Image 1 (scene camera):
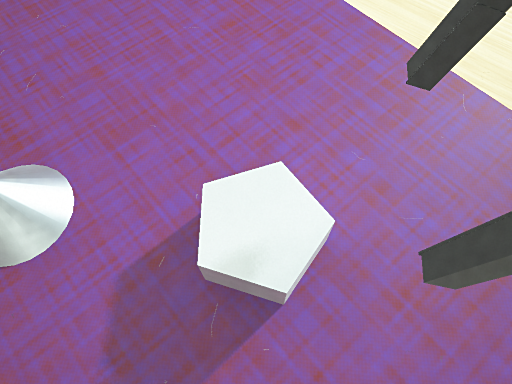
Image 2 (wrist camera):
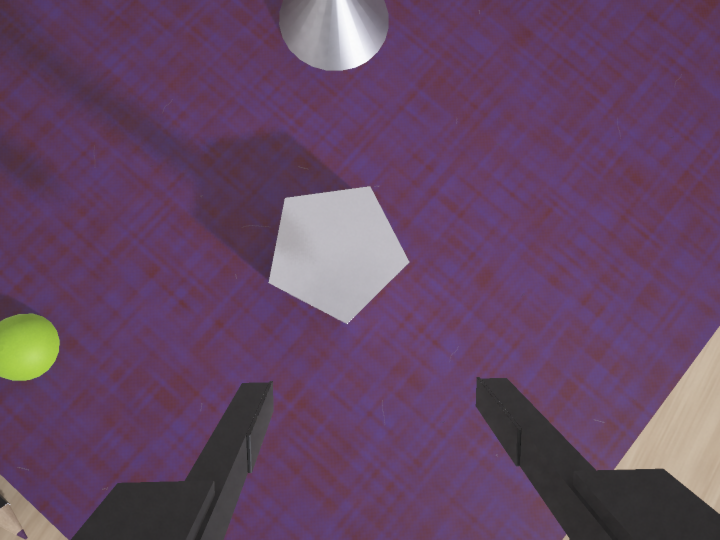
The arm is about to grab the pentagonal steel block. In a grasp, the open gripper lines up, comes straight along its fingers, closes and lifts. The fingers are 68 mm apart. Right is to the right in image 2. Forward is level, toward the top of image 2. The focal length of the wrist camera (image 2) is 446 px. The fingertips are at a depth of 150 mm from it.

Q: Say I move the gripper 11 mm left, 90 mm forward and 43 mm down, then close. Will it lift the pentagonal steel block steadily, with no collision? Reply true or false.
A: false

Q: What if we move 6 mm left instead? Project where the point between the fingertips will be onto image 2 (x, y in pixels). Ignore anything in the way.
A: (357, 393)

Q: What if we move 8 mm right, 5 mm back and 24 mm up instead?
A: (408, 423)

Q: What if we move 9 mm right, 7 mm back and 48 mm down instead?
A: (388, 393)

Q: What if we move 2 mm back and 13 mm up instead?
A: (378, 407)

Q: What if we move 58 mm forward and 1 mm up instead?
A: (374, 223)

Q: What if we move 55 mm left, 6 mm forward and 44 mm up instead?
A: (153, 394)

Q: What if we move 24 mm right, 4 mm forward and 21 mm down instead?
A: (435, 374)

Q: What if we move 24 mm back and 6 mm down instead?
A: (374, 462)
